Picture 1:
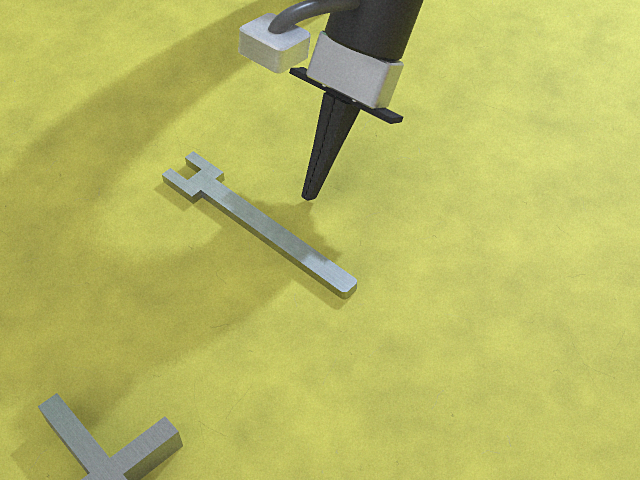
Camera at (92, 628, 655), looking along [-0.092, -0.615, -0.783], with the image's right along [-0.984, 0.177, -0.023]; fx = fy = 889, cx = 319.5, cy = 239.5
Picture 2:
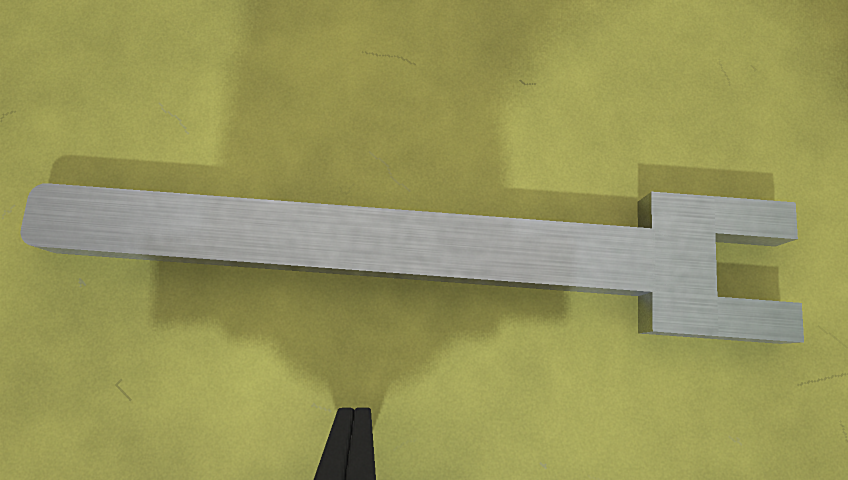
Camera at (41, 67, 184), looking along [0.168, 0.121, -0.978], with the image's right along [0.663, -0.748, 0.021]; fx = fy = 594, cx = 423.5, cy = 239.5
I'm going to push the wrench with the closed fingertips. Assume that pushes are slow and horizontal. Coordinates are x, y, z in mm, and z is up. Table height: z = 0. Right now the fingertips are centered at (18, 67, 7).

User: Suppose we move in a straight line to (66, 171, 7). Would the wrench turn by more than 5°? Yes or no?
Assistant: Yes
